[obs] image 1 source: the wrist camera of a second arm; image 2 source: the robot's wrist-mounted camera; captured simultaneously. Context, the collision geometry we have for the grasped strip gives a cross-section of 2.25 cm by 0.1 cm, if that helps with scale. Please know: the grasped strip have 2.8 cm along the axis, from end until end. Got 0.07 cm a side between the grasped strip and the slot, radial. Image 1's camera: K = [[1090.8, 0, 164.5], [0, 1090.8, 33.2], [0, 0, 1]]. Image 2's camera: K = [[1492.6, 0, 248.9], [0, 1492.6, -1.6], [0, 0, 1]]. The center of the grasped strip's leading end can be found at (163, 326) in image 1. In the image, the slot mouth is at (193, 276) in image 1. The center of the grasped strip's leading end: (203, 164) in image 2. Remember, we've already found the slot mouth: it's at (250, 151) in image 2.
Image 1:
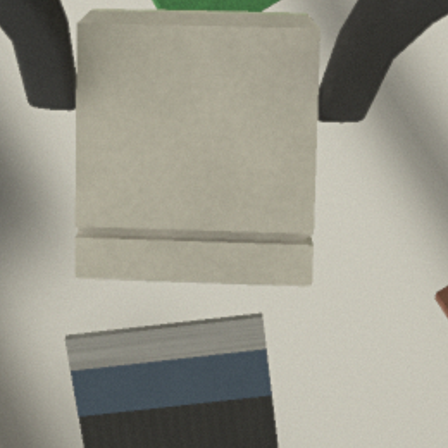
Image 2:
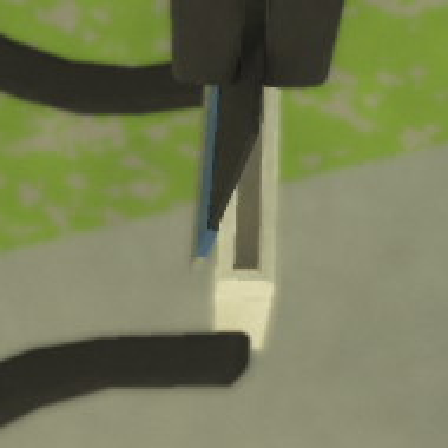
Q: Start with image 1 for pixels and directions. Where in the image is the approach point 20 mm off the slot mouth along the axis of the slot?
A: (190, 439)
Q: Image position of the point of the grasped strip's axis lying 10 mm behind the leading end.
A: (174, 403)
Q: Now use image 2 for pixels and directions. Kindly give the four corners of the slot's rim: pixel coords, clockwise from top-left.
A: (243, 40), (266, 42), (258, 268), (233, 267)
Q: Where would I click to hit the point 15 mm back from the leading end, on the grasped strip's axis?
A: (231, 90)
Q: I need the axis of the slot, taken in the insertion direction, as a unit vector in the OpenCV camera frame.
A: [-0.04, 0.42, 0.91]
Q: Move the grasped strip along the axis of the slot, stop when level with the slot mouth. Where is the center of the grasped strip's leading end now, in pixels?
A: (202, 179)
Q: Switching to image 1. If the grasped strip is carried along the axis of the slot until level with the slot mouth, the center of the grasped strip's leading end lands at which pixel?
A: (164, 288)
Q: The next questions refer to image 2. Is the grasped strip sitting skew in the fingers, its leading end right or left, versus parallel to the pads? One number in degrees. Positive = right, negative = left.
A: -9
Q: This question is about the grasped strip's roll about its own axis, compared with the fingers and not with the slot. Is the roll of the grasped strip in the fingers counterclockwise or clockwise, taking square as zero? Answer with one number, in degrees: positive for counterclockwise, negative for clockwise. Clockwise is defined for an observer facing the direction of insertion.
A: -2
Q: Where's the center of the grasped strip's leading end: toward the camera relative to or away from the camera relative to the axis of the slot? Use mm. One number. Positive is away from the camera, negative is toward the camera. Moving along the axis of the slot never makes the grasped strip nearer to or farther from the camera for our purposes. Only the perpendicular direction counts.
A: -3.3
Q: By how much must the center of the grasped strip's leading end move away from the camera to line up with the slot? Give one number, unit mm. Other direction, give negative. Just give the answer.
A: 3.3
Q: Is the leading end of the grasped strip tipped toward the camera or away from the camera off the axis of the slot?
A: toward
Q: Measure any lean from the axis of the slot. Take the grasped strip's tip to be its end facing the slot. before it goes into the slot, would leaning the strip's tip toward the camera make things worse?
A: yes
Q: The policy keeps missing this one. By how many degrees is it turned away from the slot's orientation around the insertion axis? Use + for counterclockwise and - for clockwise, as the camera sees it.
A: -2°
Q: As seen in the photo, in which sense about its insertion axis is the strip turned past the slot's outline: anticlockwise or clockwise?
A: clockwise
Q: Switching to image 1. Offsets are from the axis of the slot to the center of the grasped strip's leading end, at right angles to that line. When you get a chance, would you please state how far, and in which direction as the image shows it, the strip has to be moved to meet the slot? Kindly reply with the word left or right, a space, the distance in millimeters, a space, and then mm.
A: right 3.3 mm
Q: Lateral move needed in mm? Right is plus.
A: 3.3 mm
